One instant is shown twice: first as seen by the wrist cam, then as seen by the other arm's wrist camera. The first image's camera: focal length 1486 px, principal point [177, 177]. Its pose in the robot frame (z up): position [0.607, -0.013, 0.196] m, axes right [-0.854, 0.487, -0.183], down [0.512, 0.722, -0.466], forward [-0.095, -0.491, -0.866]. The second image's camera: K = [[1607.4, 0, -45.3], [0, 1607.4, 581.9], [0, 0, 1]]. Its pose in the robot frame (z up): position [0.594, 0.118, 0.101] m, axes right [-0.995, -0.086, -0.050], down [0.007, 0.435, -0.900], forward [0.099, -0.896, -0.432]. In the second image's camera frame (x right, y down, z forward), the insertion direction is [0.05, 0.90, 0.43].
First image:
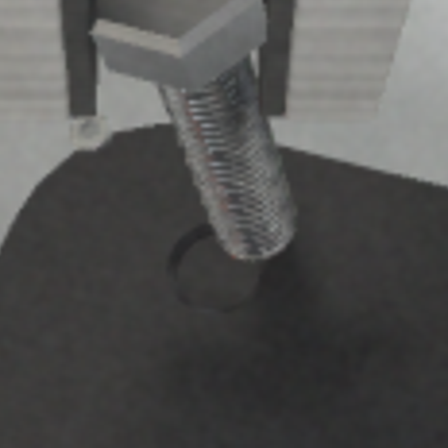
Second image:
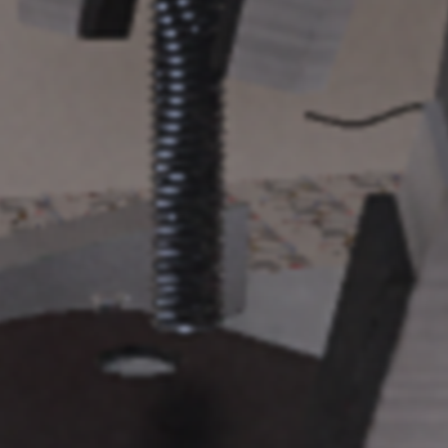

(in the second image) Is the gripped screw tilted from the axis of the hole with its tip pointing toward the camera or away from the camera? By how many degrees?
Toward, 1 degree
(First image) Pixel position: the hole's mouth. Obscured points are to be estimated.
[216, 266]
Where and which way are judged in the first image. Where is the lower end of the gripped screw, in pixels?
[256, 225]
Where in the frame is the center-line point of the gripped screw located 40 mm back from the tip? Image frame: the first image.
[193, 41]
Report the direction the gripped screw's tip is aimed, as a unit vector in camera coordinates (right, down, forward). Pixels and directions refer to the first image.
[0.20, 0.47, 0.86]
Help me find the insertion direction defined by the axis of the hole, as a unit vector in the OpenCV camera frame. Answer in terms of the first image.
[0.18, 0.47, 0.87]
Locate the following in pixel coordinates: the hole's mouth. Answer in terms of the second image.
[139, 359]
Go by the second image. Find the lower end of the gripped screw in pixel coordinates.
[187, 324]
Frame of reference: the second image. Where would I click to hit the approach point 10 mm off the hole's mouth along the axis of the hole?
[139, 286]
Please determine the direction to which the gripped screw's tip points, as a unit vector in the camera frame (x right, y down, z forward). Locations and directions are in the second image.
[0.06, 0.91, 0.42]
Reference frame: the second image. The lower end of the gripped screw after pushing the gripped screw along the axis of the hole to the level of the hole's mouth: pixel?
[186, 358]
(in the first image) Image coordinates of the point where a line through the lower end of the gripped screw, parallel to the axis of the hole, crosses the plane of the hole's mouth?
[261, 242]
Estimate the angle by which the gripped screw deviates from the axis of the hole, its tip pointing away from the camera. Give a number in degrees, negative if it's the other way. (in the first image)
-1
